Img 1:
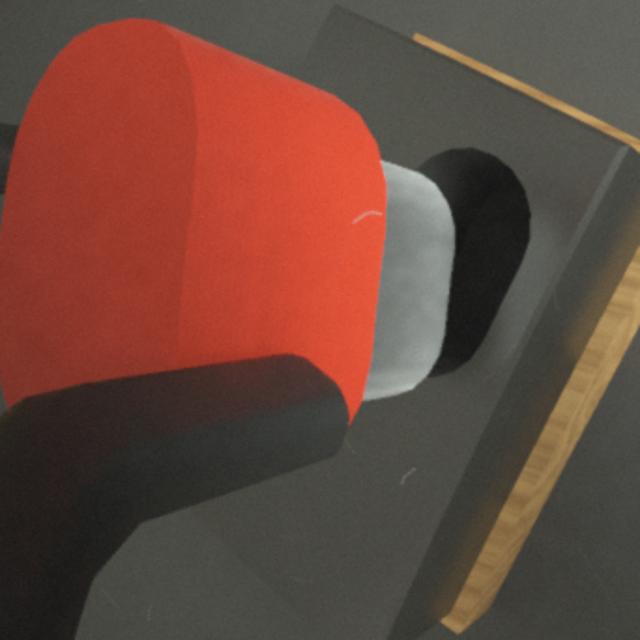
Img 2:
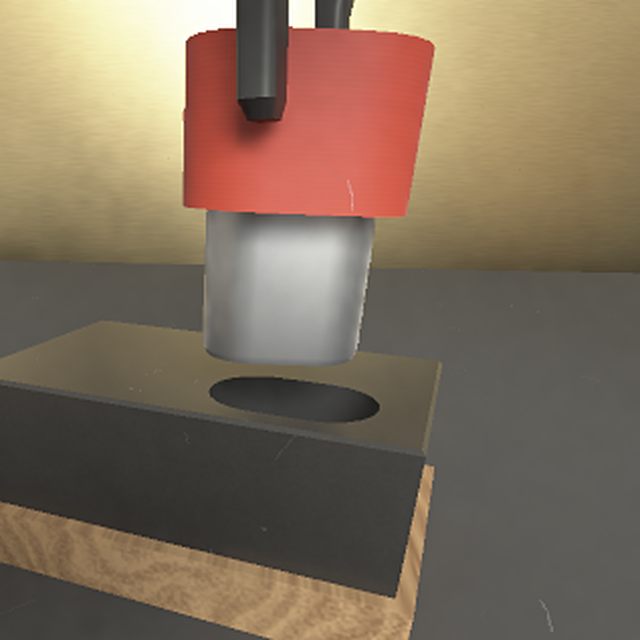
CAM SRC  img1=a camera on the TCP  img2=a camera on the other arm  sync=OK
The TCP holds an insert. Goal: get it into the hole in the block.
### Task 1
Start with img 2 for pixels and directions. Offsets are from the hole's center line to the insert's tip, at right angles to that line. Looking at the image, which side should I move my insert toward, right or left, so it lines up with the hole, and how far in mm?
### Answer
Right, 3.2 mm
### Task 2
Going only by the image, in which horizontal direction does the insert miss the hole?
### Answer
Leftward
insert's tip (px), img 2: (278, 352)
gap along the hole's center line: 7.6 mm
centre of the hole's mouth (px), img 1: (439, 262)
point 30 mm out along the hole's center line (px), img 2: (309, 218)
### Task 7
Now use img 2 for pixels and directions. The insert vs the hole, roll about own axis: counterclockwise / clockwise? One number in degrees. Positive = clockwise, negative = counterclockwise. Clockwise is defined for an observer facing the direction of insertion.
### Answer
-22
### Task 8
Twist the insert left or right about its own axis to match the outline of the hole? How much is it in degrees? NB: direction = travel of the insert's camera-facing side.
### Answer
left, 22°
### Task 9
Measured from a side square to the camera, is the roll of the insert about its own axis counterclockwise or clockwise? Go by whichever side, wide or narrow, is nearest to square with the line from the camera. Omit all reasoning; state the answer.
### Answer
counterclockwise
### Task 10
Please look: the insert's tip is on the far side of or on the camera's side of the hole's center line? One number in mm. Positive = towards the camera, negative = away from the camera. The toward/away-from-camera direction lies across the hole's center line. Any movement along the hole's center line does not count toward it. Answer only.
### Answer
-1.4
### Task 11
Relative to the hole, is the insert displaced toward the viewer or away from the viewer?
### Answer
Away from the viewer
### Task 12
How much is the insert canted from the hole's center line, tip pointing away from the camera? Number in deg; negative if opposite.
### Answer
-1
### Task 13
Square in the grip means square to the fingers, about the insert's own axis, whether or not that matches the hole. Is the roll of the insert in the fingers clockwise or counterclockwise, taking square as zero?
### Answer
counterclockwise
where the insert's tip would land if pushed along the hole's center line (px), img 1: (425, 283)
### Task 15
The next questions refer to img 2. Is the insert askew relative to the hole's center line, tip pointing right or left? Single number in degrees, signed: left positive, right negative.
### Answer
0
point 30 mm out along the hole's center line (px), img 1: (284, 246)
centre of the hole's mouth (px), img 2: (292, 397)
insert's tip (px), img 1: (393, 282)
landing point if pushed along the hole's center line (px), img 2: (274, 393)
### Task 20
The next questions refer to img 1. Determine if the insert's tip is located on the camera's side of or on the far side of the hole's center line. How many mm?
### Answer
far side, 2.0 mm
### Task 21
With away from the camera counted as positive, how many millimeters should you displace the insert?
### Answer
-2.0 mm
